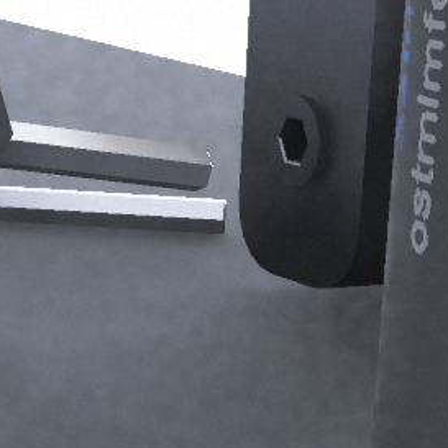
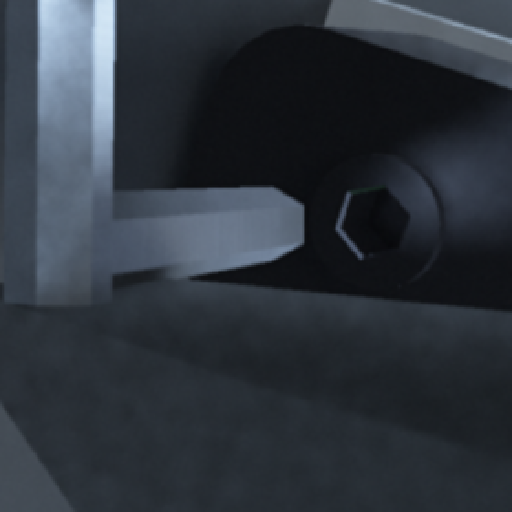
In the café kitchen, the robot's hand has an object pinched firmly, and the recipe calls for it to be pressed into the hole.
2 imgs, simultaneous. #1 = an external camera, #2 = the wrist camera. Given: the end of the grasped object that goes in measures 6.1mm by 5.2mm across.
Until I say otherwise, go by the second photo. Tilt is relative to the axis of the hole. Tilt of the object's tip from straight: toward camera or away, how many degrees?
Away, 8.9°
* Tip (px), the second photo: (273, 223)
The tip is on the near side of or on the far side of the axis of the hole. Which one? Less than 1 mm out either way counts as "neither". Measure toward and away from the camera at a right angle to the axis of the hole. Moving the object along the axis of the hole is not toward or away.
Far side
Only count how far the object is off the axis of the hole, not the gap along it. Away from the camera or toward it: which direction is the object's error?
Away from the camera.
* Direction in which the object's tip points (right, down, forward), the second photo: [0.37, 0.01, 0.93]
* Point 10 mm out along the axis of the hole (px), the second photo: (331, 231)
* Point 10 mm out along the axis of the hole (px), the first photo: (230, 142)
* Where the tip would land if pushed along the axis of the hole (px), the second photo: (336, 211)
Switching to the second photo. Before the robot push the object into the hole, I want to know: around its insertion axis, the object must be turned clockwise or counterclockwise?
Clockwise
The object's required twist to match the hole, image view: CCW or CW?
CW
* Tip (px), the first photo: (203, 170)
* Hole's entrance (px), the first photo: (293, 141)
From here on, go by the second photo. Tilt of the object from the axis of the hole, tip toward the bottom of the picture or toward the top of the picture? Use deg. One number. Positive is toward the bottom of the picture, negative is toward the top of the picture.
+1.1
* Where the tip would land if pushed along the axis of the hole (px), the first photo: (292, 167)
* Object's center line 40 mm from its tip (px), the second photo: (99, 242)
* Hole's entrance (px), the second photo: (373, 222)
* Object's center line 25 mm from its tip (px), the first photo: (24, 147)
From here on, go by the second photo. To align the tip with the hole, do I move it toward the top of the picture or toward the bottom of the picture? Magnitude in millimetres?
Down, 1.6 mm
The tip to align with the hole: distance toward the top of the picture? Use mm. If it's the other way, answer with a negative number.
-1.6
